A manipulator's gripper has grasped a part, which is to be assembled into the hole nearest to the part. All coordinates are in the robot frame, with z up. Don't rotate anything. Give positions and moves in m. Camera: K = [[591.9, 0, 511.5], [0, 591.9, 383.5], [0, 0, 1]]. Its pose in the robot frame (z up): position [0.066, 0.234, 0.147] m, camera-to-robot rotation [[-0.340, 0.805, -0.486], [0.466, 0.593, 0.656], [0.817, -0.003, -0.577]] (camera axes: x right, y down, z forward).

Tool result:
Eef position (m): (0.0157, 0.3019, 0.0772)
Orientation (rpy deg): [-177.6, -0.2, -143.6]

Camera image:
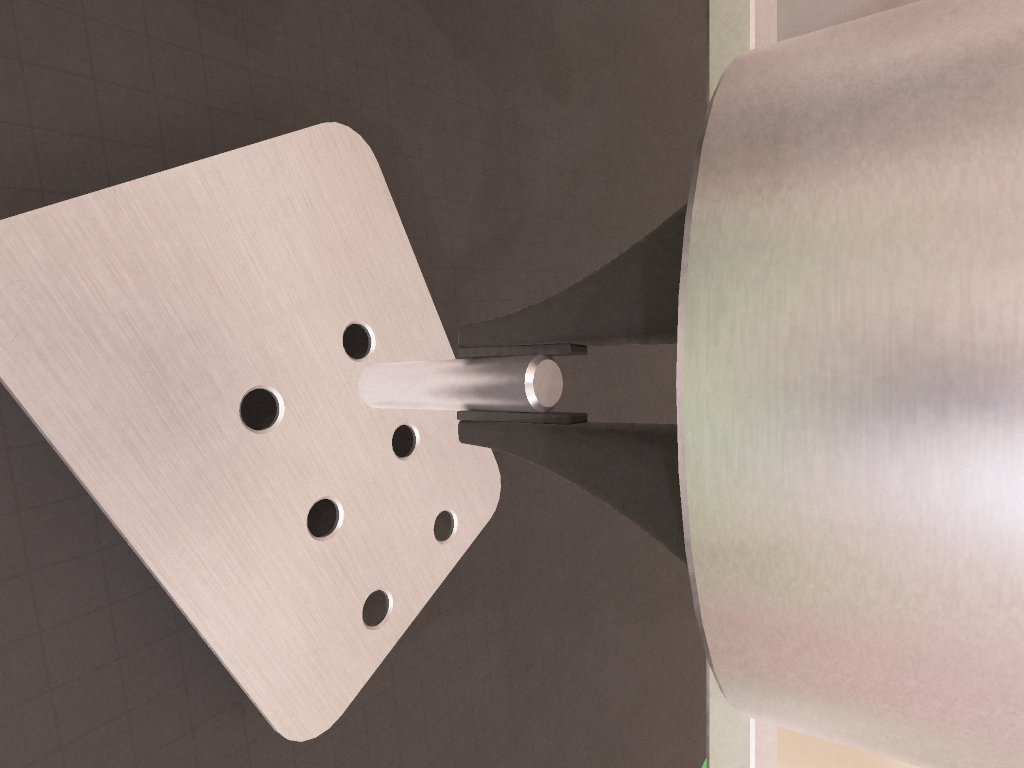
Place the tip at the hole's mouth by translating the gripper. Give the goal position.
(0.0255, 0.2978, 0.0488)
